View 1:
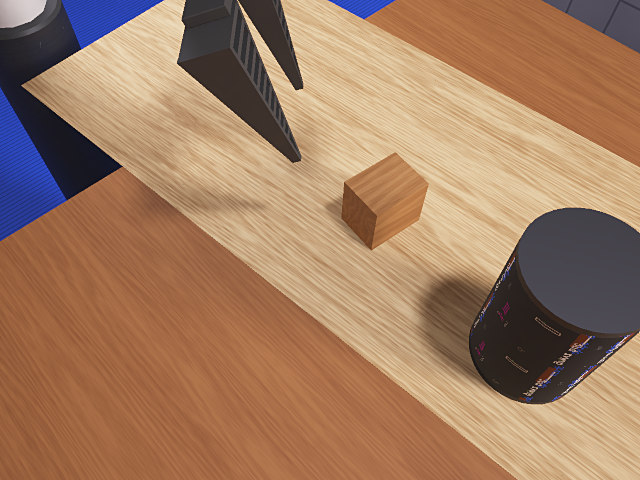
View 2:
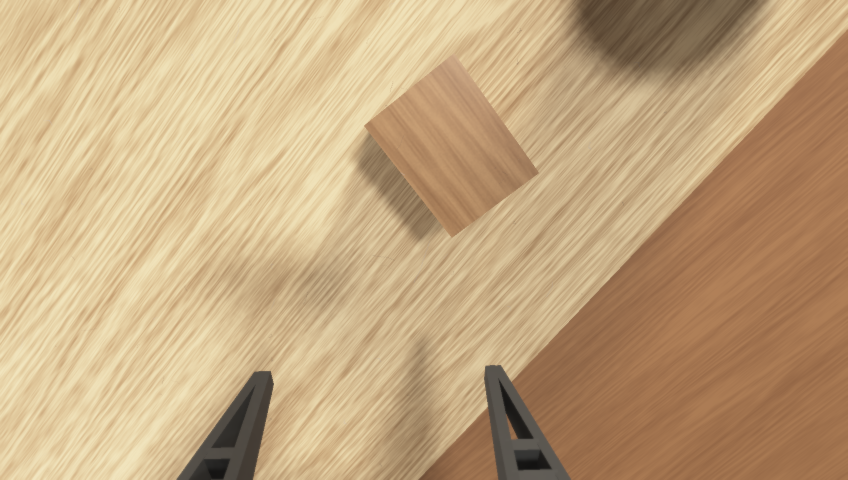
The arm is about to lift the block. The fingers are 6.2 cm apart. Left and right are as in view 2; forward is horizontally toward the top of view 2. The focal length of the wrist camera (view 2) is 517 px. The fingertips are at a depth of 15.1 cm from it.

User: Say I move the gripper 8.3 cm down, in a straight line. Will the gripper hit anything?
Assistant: Yes

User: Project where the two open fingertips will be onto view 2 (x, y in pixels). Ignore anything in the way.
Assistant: (319, 281) and (458, 279)

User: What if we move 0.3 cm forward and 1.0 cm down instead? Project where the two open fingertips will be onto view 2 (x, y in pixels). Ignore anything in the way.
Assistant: (279, 351) and (480, 346)

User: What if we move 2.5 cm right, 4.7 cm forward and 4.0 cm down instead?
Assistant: (364, 193) and (544, 190)

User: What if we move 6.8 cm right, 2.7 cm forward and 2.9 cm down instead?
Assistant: (494, 256) and (676, 253)

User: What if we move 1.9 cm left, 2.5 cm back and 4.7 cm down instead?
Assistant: (259, 375) and (418, 371)

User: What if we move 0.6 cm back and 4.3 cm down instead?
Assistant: (302, 333) and (467, 329)

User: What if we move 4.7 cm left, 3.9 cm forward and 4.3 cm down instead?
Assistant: (159, 217) and (337, 214)

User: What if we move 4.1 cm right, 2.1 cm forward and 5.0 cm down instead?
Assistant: (411, 257) and (575, 253)
